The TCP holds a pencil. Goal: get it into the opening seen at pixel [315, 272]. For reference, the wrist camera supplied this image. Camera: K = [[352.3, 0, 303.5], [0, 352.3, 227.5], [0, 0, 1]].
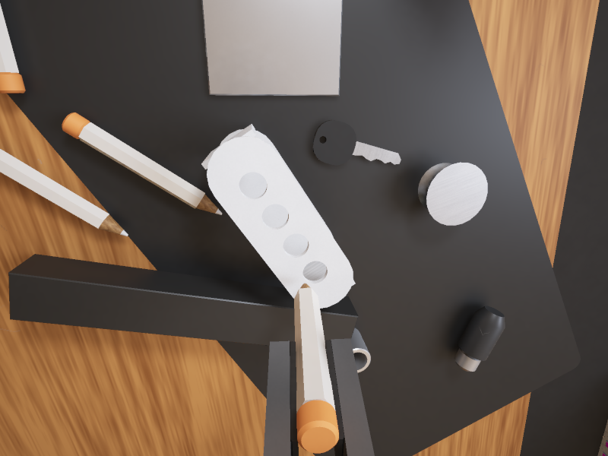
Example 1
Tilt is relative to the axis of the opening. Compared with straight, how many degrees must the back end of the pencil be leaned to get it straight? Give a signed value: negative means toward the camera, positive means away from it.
+3.2°
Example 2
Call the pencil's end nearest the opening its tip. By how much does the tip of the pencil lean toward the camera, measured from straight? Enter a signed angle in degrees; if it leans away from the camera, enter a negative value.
-3.2°
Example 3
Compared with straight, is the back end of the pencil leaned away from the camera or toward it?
Toward the camera
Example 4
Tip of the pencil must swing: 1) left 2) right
1
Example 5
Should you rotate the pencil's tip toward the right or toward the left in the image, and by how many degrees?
Toward the left, 5.1°
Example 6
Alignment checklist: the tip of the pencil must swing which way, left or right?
left
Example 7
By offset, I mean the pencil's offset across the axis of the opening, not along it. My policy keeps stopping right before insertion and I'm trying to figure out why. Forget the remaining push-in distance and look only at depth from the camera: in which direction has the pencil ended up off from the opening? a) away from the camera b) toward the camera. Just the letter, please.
a
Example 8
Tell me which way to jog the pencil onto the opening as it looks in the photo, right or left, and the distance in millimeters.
Right, 6.6 millimeters
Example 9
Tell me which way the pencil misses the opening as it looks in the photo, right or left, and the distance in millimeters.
Left, 6.6 millimeters
